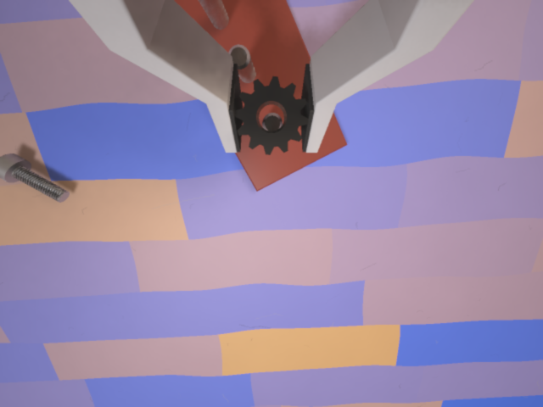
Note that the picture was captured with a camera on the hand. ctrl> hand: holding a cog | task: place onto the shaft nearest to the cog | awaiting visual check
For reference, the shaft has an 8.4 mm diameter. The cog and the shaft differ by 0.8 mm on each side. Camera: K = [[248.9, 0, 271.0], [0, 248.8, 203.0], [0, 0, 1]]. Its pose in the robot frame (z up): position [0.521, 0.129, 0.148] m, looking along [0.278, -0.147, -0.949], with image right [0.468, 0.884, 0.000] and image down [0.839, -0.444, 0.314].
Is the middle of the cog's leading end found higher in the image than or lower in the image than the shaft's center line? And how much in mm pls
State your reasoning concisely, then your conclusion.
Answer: Leading end at (271, 118), shaft at (272, 123)
Gap along the axis ≈ 1.2 mm
Pushed straight on, it lands at (271, 118)
Its miss has a component of 5.5 px up in the image
Scale that way ≈ 2.59 px/mm
Offset = 5.5 / 2.59 = 2.1 mm
Answer: Higher, 2.1 mm
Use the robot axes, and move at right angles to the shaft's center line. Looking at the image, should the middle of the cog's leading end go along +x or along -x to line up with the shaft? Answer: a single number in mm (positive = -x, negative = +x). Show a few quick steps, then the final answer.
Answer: Move right ≈ 0.4 mm, along [0.47, 0.88, 0.00]
Move down in the image ≈ 2.1 mm, along [0.88, -0.47, 0.00]
x: 0.4 × 0.47 + 2.1 × 0.88 = 2.0 mm
Answer: -2.0
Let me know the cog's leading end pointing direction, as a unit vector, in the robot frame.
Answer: [0.00, 0.00, -1.00]
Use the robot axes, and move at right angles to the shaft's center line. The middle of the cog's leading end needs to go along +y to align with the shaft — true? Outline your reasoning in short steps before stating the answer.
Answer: Move right ≈ 0.4 mm, along [0.47, 0.88, 0.00]
Move down in the image ≈ 2.1 mm, along [0.88, -0.47, 0.00]
y: 0.4 × 0.88 + 2.1 × -0.47 = -0.6 mm
Answer: No
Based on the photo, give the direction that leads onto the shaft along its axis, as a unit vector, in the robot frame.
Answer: [0.00, 0.00, -1.00]
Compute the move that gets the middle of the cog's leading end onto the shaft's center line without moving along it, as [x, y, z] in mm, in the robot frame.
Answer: [2.1, -0.6, 0.0]
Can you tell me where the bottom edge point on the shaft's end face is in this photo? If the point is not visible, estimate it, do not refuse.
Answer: (272, 131)
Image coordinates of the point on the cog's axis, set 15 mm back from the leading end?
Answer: (271, 117)
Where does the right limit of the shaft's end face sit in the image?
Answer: (280, 123)
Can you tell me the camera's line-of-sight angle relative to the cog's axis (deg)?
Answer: 1°
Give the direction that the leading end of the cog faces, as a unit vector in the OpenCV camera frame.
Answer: [0.00, -0.31, 0.95]
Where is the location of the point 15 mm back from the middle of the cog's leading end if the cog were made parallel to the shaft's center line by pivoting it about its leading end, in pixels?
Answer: (271, 117)
